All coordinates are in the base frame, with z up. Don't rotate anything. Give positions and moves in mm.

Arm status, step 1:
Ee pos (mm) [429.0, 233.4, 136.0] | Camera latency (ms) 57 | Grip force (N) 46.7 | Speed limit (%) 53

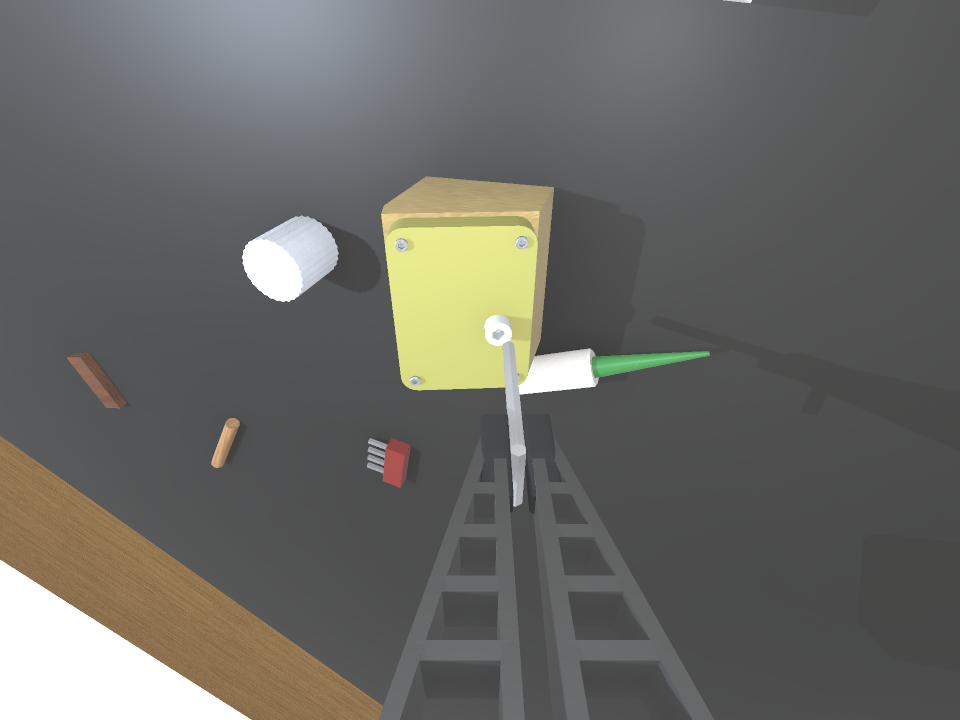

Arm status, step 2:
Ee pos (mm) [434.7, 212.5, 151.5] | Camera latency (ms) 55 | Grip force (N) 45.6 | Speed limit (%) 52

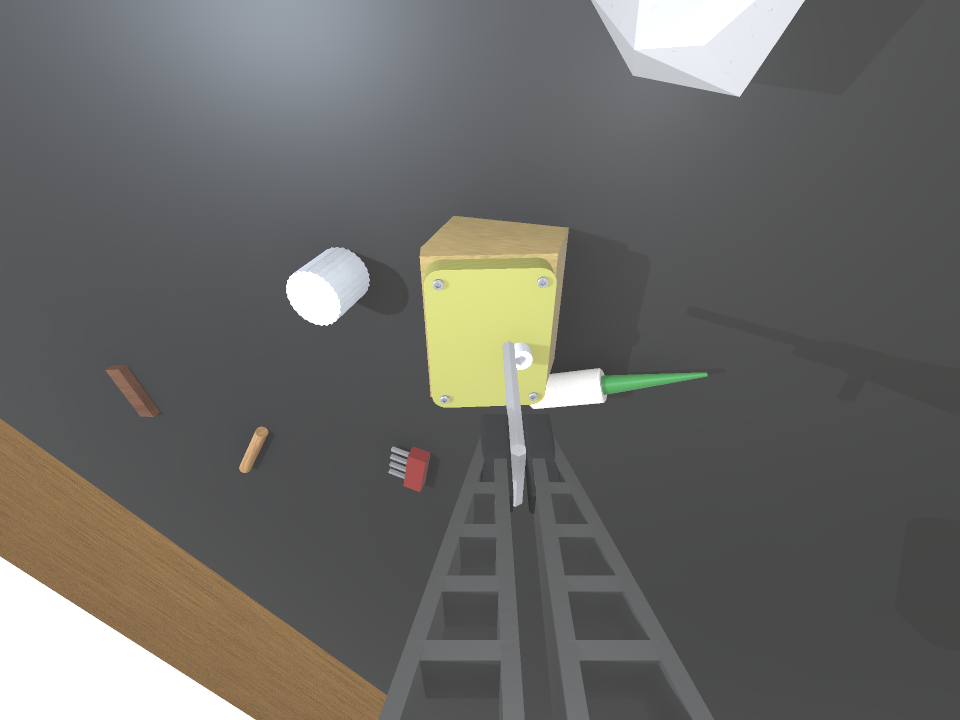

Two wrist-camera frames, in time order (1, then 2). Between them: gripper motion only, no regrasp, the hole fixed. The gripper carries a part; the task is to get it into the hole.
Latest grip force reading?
45.6 N
